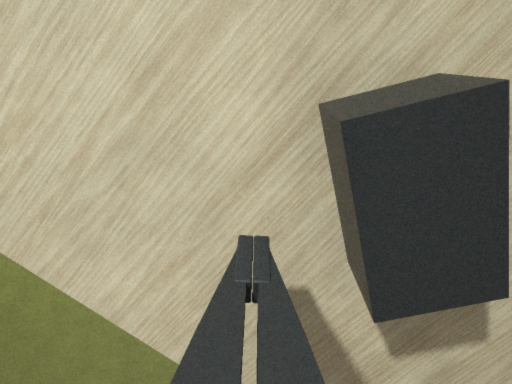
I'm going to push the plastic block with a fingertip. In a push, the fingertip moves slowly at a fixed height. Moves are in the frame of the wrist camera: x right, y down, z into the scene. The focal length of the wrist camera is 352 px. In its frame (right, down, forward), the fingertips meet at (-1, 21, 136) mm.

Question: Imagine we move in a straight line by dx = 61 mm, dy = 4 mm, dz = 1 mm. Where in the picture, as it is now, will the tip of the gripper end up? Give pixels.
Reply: (409, 254)

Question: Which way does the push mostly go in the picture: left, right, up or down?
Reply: right

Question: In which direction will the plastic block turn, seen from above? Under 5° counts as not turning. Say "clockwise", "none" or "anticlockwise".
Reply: anticlockwise

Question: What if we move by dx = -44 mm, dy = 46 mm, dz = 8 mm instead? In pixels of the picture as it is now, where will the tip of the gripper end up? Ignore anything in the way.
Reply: (147, 354)

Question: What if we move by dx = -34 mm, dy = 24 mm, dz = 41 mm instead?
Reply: (187, 280)

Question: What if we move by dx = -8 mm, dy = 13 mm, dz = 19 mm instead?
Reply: (236, 268)
